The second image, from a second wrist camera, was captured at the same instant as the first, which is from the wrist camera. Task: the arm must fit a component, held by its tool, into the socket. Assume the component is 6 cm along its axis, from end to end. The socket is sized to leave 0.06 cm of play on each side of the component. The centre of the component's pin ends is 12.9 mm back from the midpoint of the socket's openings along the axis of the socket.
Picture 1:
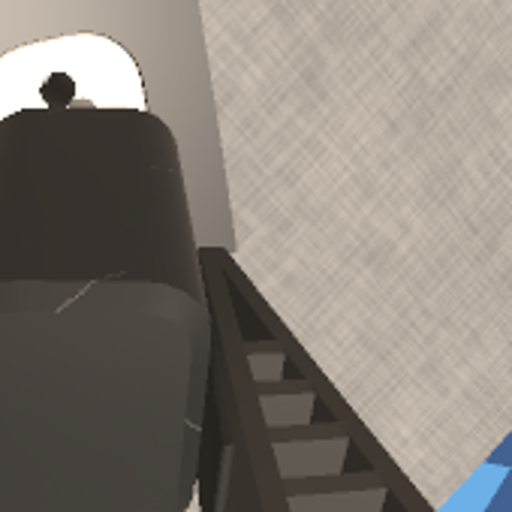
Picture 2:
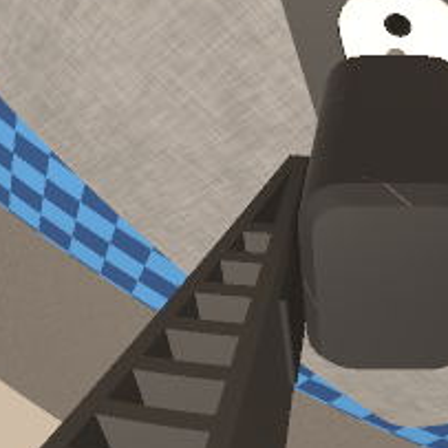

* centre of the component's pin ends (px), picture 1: (81, 164)
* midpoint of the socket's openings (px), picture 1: (68, 143)
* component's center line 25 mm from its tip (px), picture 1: (80, 252)
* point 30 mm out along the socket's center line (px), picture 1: (122, 196)
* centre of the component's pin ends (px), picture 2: (395, 97)
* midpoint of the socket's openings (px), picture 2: (405, 60)
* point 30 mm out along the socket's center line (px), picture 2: (365, 150)
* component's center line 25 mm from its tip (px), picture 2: (394, 162)
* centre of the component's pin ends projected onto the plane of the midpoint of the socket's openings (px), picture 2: (410, 61)
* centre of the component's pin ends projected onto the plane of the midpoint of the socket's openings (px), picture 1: (61, 143)

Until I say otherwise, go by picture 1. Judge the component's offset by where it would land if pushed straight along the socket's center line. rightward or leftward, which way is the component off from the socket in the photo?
leftward

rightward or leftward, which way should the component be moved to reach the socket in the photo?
rightward

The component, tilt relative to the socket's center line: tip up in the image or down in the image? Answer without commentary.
up

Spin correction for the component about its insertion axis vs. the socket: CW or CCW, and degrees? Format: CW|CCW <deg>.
CCW 9

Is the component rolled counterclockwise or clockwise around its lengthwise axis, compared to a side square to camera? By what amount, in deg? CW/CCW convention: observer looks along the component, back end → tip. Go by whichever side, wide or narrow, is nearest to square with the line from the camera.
0°
